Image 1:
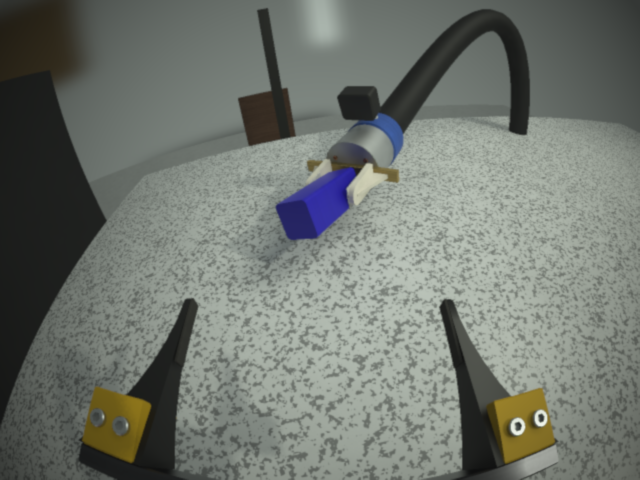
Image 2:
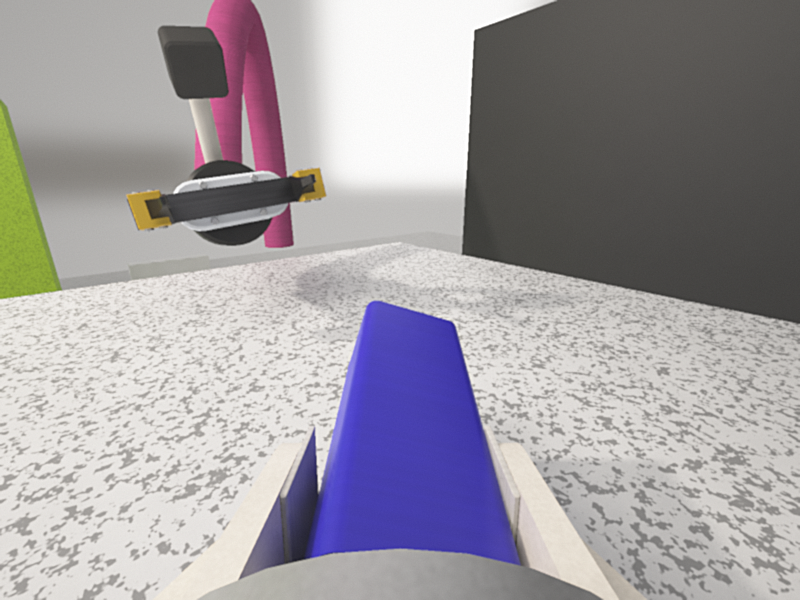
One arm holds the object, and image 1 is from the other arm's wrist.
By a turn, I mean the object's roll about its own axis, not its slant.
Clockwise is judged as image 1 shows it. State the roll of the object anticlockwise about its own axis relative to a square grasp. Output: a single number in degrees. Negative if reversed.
+17.2
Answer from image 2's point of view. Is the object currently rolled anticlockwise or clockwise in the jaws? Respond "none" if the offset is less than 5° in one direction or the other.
Clockwise
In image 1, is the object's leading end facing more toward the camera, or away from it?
Toward
